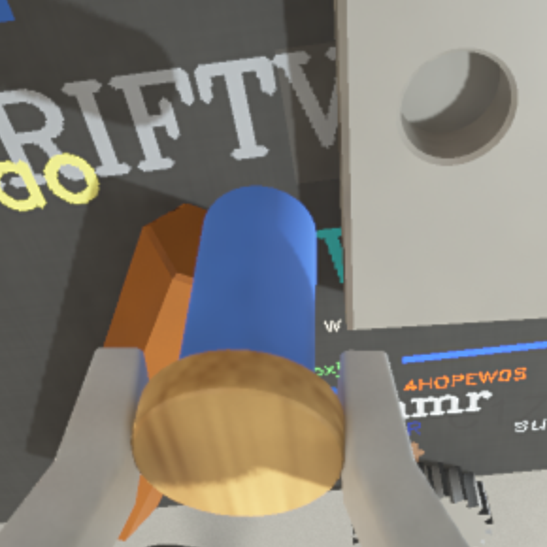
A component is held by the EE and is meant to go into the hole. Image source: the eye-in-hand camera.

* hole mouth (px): [456, 110]
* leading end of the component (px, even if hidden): [260, 229]
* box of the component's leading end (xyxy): [214, 189, 305, 265]
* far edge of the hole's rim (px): [457, 160]
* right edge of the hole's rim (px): [512, 100]
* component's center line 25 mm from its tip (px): [252, 315]
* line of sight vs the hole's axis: 29°
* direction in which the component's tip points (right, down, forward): [0.00, -0.76, 0.65]
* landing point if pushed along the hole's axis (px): [262, 167]
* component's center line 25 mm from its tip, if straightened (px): [257, 314]
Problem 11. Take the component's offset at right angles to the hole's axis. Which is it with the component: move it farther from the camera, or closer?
Move it closer to the camera, 5.0 mm.
